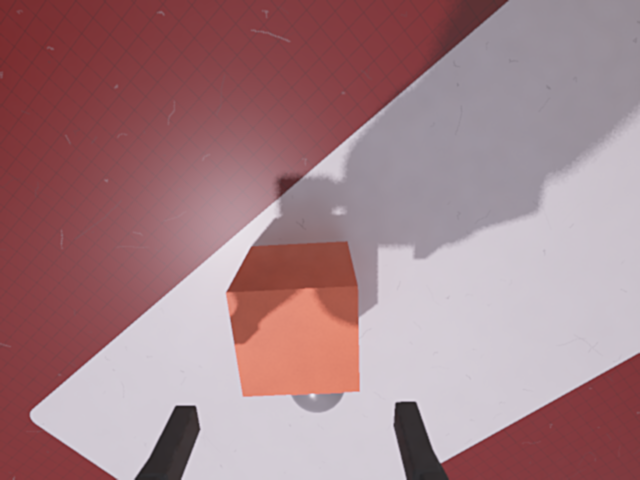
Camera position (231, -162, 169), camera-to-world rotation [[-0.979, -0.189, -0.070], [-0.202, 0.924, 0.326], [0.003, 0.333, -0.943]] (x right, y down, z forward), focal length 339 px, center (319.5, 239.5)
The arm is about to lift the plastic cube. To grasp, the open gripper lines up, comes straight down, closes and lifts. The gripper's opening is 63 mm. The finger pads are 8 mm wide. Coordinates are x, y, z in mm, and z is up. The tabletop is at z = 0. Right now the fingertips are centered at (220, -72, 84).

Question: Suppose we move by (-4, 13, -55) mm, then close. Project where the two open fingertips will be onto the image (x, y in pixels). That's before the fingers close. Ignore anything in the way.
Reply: (242, 345) and (370, 343)

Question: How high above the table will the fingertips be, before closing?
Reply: 29 mm

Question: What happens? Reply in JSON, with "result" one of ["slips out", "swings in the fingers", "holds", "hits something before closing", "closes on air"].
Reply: {"result": "holds"}

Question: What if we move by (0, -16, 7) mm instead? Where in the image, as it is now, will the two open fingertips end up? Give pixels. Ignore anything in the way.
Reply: (195, 397) and (413, 393)

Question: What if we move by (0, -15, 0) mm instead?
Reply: (203, 381) and (406, 378)

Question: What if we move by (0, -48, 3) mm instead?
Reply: (210, 293) and (443, 289)
